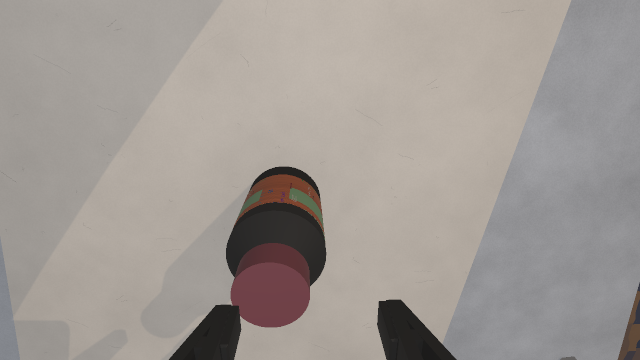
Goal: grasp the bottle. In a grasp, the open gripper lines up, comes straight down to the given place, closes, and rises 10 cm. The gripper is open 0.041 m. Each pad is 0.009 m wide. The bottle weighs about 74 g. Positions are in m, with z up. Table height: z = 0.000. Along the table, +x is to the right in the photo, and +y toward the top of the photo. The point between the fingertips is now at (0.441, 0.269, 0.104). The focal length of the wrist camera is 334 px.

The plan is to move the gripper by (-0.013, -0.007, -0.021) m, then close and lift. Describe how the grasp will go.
It's held firmly, and lifts cleanly.

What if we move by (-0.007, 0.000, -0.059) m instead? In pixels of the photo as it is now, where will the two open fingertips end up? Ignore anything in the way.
(248, 224) and (336, 223)
